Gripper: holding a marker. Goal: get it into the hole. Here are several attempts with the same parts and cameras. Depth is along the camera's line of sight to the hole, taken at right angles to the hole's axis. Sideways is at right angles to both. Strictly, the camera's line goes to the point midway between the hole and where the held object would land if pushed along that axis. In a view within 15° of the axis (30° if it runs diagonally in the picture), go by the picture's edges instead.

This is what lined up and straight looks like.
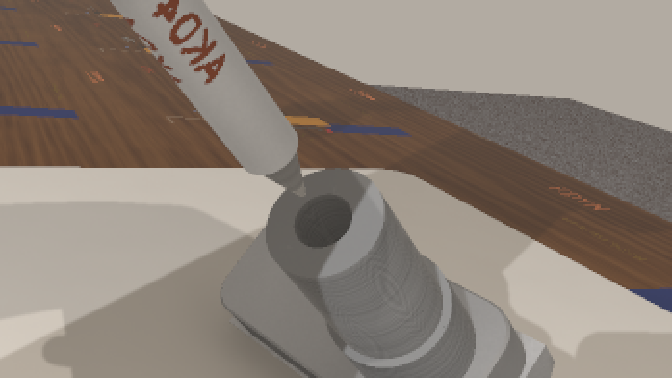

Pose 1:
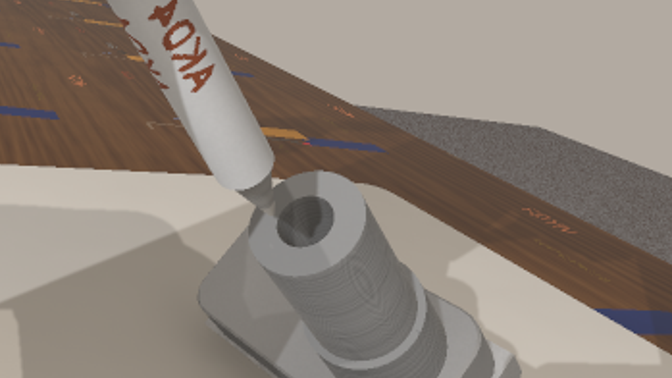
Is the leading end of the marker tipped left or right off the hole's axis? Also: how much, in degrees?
Left, 3 degrees
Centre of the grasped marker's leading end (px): (271, 213)
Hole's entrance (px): (304, 221)
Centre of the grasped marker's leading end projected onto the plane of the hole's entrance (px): (291, 241)
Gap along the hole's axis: 11 mm

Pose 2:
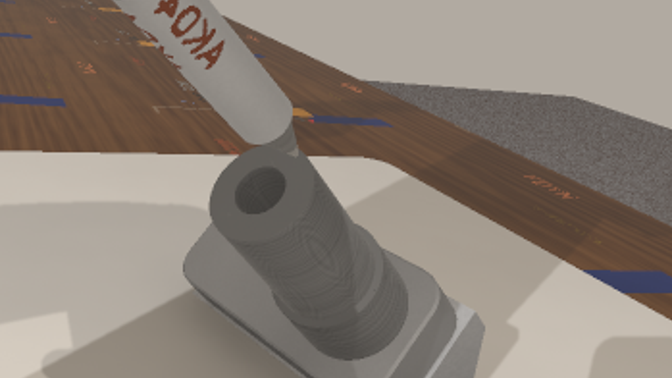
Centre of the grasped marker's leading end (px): (296, 154)
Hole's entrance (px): (259, 190)
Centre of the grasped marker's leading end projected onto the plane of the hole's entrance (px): (315, 181)
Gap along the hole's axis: 10 mm

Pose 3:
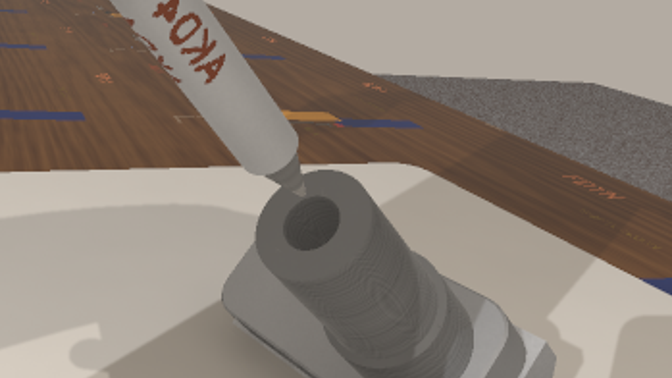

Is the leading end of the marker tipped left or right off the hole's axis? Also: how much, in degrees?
Left, 2 degrees
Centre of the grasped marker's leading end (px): (303, 194)
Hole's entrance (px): (311, 222)
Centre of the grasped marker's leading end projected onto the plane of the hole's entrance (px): (321, 215)
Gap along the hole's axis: 9 mm

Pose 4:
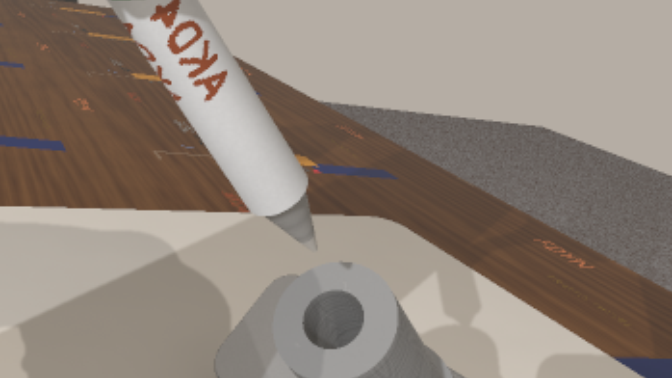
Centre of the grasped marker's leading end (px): (314, 249)
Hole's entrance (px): (332, 318)
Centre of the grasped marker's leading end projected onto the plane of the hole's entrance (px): (354, 308)
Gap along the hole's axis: 23 mm

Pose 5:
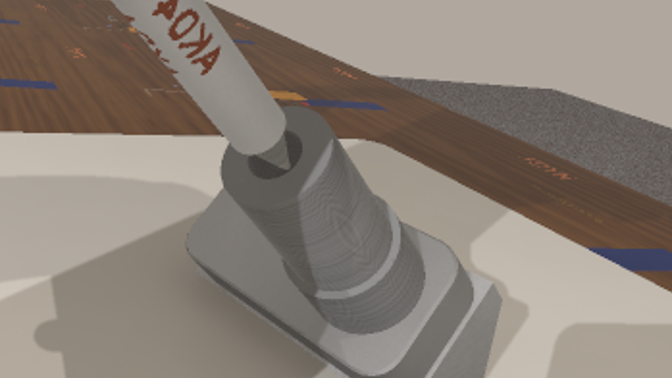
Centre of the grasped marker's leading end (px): (287, 167)
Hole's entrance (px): (274, 154)
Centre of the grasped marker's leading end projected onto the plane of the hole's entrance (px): (287, 167)
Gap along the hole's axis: 0 mm

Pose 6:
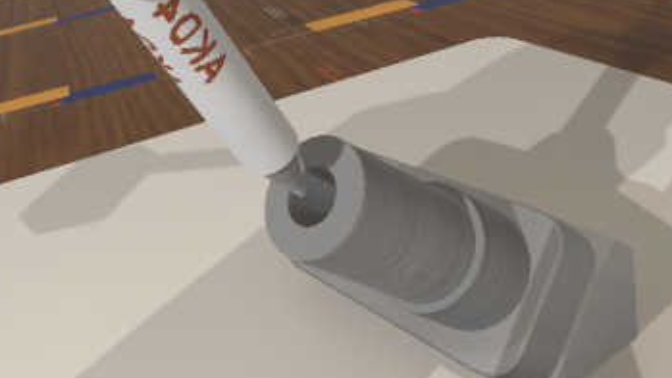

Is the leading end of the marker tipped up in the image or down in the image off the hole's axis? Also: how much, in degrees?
Down, 20 degrees
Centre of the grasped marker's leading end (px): (303, 194)
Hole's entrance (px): (311, 196)
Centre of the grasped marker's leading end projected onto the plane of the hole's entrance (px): (310, 197)
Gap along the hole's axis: 2 mm
